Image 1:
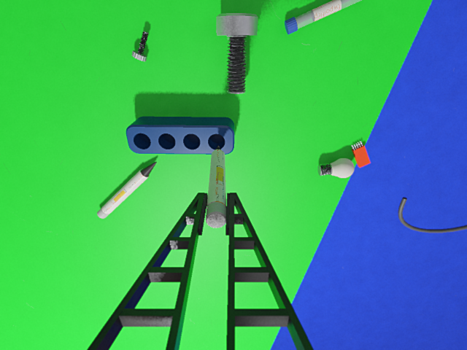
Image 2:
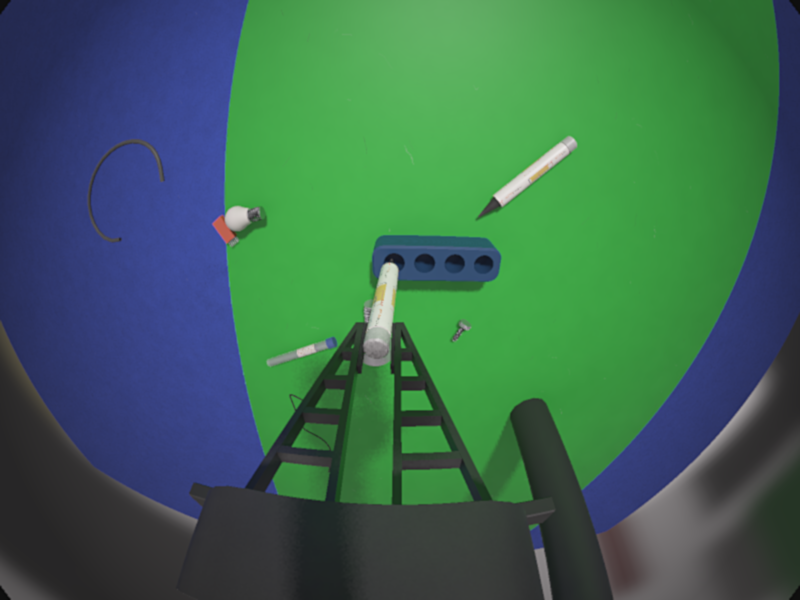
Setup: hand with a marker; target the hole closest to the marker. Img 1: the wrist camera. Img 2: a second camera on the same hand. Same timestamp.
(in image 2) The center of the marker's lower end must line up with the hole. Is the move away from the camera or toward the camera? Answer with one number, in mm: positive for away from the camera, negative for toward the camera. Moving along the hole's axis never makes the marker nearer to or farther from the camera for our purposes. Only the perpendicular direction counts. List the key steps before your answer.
Image 2: leading end at (391, 259), hole at (394, 263)
Image 1: leading end at (218, 146), hole at (216, 142)
Let g be the gap along the axis, d the offset away from image 2's camera, and s the offset to the right in image 2
s ≈ -2.3 mm
In image 2 it looks -2.6 mm out along the axis: 0.38 g + 0.92 d + 0.01 s = -2.6
In image 1 it looks 4.3 mm out along the axis: 0.37 g - 0.92 d + 0.11 s = 4.3
Solving: g = 2.6 mm, d = -3.9 mm
=> +3.9

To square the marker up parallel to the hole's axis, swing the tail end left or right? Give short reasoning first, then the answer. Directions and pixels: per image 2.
Leading end at (391, 259)
50 mm back along its center line: (387, 285)
If it were straight, that would be at (390, 285)
The difference has a component of 2.9 px left
At about 1.39 px/mm, that's 2.9 / 1.39 = 2.1 mm
Its tail end leans asin(2.1 / 50) = 2° that way, so its leading end points right
=> Right
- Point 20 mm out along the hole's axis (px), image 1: (215, 149)
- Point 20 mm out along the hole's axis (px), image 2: (393, 272)
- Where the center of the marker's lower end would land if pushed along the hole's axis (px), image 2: (391, 258)
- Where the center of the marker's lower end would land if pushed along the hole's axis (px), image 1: (218, 145)

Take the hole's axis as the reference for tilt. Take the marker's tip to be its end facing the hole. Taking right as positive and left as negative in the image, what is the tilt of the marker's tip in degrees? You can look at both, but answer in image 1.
-2°

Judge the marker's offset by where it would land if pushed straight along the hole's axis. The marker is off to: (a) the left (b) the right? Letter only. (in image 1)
b

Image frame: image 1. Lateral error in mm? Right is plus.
2.7 mm
